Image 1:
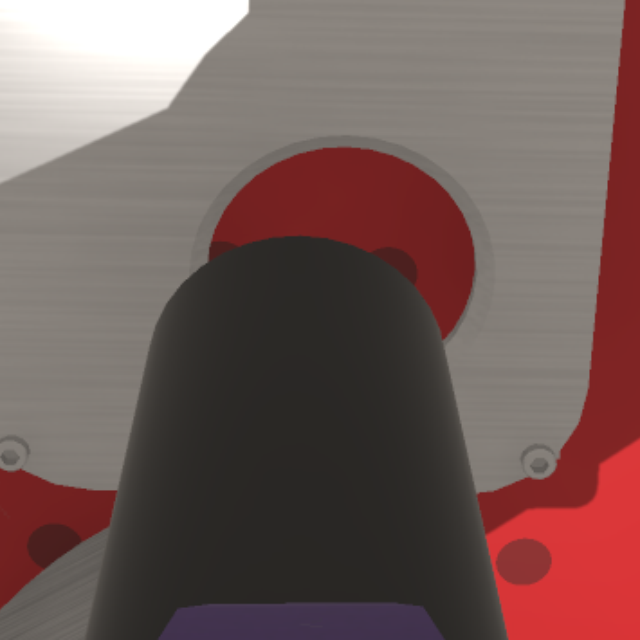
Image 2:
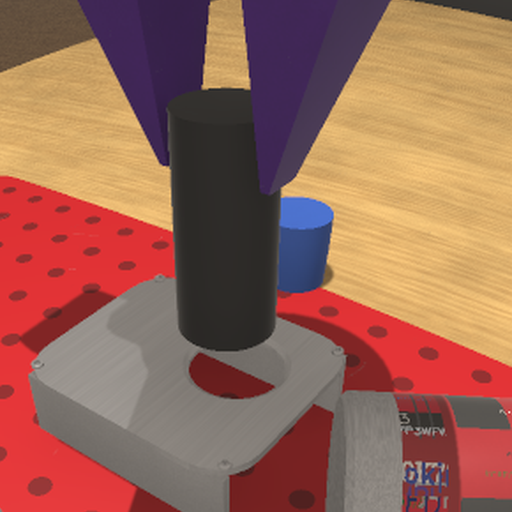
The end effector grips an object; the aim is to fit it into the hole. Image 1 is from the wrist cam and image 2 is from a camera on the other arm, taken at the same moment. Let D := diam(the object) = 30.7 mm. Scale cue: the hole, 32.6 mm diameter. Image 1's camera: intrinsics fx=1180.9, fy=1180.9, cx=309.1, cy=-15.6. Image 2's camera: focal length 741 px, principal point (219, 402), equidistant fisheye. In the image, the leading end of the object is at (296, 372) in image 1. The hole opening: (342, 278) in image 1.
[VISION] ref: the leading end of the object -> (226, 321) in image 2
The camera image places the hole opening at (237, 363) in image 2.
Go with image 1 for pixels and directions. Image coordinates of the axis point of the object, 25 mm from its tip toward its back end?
(296, 544)

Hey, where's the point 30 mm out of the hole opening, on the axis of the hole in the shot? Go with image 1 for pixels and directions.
(353, 433)

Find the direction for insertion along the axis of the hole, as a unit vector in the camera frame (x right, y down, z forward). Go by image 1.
[-0.01, -0.25, 0.97]

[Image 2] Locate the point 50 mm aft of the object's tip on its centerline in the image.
(226, 175)

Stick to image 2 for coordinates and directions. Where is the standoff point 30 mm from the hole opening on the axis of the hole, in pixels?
(237, 288)

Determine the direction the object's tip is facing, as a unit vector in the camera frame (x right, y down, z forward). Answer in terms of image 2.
[0.01, 0.75, 0.67]

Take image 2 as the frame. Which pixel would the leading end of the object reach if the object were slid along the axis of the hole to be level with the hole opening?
(227, 371)

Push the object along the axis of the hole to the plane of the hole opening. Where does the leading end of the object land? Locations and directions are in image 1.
(297, 276)

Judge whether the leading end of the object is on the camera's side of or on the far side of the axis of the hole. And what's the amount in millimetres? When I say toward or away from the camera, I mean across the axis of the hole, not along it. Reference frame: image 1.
Camera's side, 0.5 mm

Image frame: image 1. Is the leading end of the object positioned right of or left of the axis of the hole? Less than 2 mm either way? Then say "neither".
Left

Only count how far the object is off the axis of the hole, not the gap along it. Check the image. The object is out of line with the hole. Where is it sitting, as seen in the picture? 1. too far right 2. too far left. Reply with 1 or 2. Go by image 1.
2
